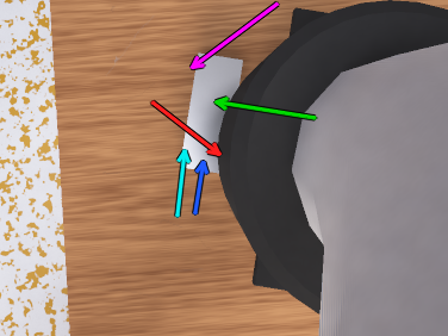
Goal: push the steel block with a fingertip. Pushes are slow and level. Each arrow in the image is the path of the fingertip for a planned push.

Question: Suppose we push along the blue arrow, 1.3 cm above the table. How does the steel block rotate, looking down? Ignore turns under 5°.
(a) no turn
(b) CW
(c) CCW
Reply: a
